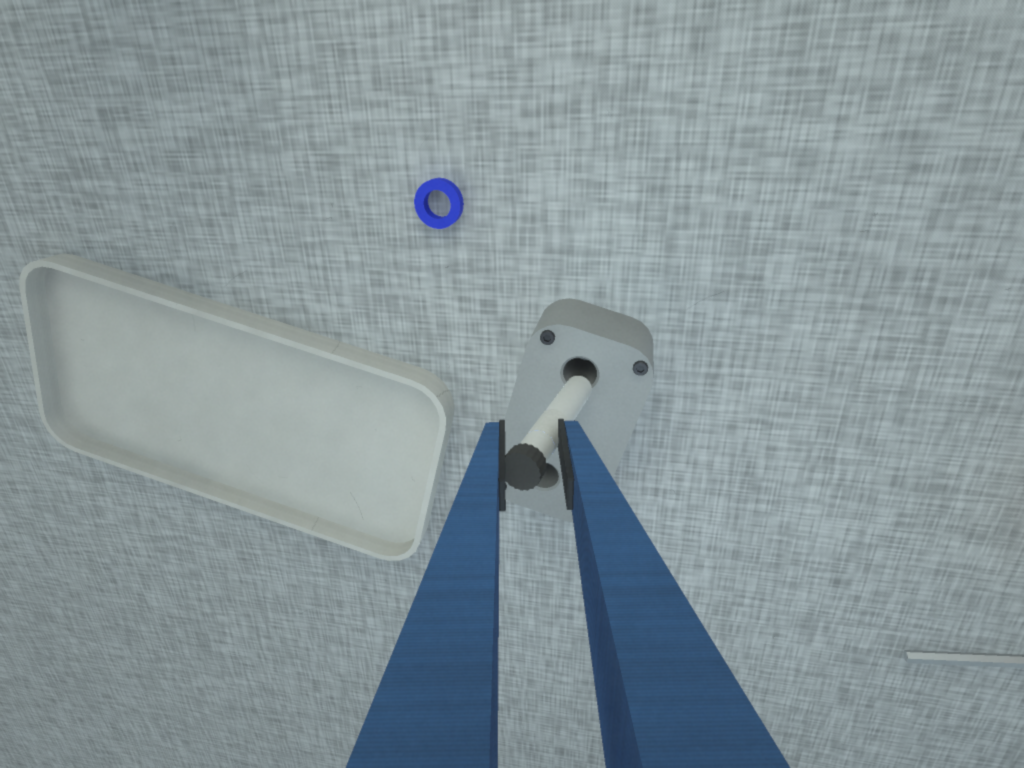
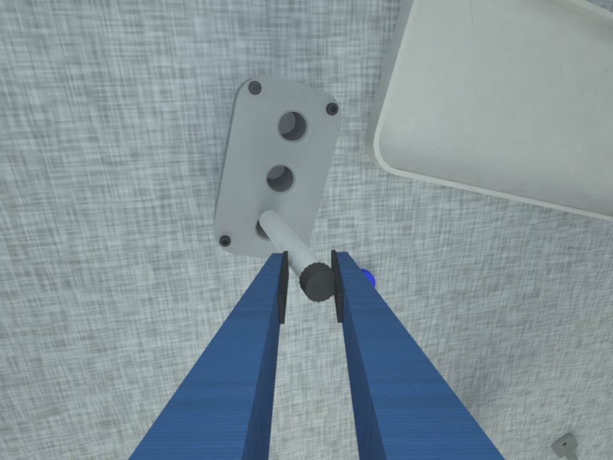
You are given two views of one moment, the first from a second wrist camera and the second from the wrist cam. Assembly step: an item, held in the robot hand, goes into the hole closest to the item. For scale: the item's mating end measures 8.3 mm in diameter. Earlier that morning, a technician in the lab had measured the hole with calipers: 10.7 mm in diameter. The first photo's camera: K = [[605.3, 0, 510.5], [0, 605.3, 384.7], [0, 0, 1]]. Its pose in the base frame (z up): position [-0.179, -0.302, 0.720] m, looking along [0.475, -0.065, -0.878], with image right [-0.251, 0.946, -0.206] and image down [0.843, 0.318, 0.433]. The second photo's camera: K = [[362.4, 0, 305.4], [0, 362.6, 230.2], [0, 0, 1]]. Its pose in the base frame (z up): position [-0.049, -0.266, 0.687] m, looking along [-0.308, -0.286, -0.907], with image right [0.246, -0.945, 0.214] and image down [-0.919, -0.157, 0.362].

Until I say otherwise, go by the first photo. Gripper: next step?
Swing the item's tail end 10° right, pivoting on its tip. Move the item 1.0 mm left and 4.0 mm closer to the camera. Then guide it straight in.
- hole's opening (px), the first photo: (579, 374)
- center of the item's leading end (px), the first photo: (579, 387)
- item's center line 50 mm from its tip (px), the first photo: (525, 464)
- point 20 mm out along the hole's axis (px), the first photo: (572, 403)
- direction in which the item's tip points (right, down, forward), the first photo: [0.36, -0.38, 0.85]
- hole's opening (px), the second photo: (269, 227)
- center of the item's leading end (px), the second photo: (268, 219)
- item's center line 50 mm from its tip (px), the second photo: (317, 280)
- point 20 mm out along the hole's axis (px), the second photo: (276, 247)
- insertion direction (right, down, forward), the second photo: [-0.21, -0.36, 0.91]
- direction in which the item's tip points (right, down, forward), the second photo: [-0.37, -0.38, 0.85]
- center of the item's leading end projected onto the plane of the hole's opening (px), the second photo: (268, 218)
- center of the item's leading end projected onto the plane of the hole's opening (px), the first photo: (580, 385)
